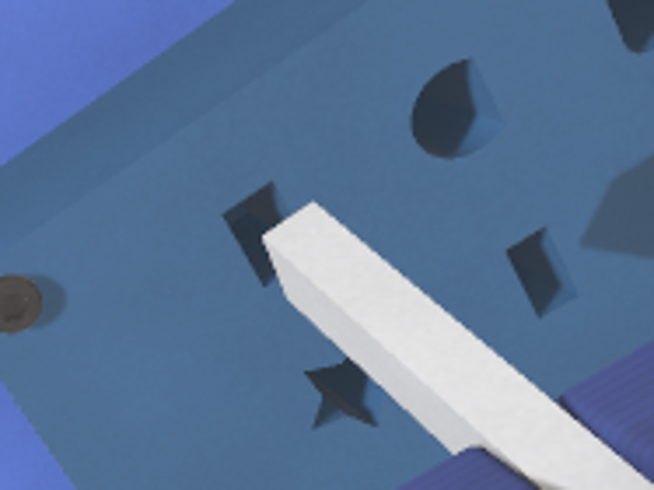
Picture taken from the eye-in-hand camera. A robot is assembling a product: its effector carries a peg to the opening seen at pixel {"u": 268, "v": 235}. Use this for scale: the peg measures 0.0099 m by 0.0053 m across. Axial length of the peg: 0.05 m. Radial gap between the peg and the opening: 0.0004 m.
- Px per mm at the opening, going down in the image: 9.0
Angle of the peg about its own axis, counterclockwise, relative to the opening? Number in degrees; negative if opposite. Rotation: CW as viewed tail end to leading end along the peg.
0
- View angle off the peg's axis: 51°
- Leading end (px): [297, 249]
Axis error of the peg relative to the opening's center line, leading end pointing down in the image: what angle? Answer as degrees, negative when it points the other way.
-16
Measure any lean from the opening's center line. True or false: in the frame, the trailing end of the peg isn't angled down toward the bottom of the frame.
False
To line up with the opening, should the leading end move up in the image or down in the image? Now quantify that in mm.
Down, 5 mm
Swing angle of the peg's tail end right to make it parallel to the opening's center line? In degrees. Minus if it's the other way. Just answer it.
-14
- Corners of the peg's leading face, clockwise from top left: [259, 234], [311, 199], [334, 263], [284, 296]
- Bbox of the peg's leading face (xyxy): [259, 199, 334, 296]
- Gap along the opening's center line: 24 mm
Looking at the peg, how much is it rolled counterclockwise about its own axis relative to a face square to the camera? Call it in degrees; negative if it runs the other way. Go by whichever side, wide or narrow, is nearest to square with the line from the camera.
-16
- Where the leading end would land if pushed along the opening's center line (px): [202, 187]
